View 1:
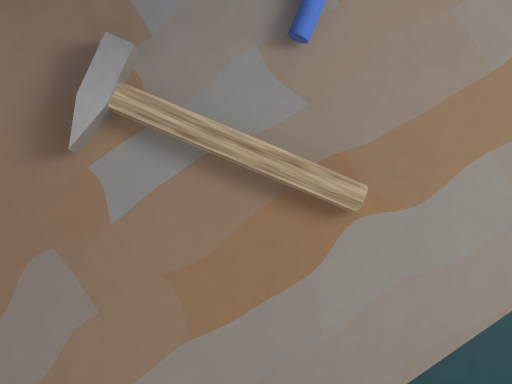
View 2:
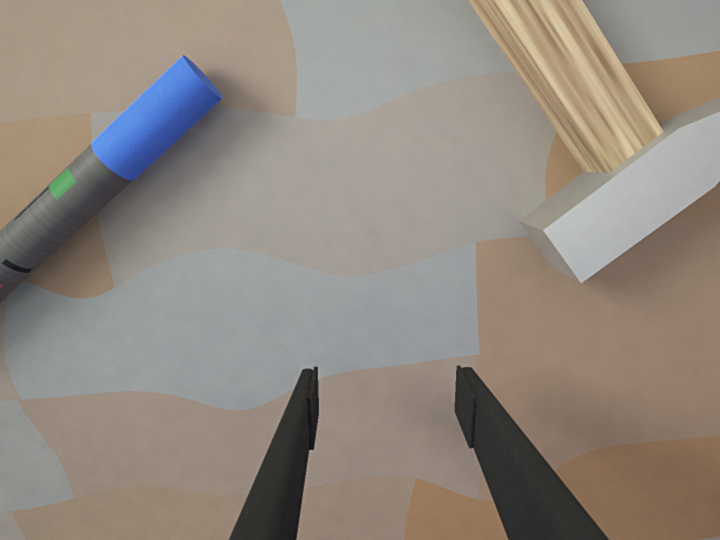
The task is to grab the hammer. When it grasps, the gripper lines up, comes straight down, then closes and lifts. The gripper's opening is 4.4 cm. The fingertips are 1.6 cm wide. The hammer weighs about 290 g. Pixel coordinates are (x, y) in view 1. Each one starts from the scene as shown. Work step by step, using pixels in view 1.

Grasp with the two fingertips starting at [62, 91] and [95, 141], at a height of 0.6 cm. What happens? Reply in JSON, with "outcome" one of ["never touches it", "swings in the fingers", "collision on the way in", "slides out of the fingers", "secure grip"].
Way in: clear.
The fingers overlap it by 1.6 cm from their tips.
Width at the pads: 2.3 cm
Once gripped, the pads press on it about 15° from head-on.
Weight: about 290 g
Center of mass: [120, 93], 3.3 cm horizontally from the middle of where it's gripped
The pads can hold that.
Answer: {"outcome": "secure grip"}

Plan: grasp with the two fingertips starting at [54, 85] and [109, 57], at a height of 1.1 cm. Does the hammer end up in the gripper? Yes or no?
Way in: a finger hits the hammer at [112, 61].
Answer: No

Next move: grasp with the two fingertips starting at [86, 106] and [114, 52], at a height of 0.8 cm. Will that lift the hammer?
Way in: a finger hits the hammer at [75, 100].
Answer: No.

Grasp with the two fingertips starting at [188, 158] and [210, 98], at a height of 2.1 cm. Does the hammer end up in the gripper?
Way in: clear.
Between the pads: nothing. They close 0.4 cm short of it.
Answer: No

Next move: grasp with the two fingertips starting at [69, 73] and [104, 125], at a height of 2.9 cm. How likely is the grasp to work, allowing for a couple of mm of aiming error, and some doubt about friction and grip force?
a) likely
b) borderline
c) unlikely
Way in: clear.
Between the pads: nothing. They close 0.7 cm short of it.
Answer: c

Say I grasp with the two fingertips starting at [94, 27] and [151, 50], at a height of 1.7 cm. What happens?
Way in: clear.
The fingers overlap it by 0.5 cm from their tips.
Width at the pads: 2.1 cm
Once gripped, the pads press on it head-on.
Weight: about 290 g
Center of mass: [120, 93], 3.5 cm horizontally from the middle of where it's gripped
The pads can hold that.
Answer: It's held firmly, and lifts cleanly.

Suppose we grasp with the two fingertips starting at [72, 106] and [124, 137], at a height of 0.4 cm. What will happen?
Way in: clear.
The fingers overlap it by 1.8 cm from their tips.
Width at the pads: 2.0 cm
Once gripped, the pads press on it about 15° from head-on.
Weight: about 290 g
Center of mass: [120, 93], 2.6 cm horizontally from the middle of where it's gripped
The pads can hold that.
Answer: It's held firmly, and lifts cleanly.
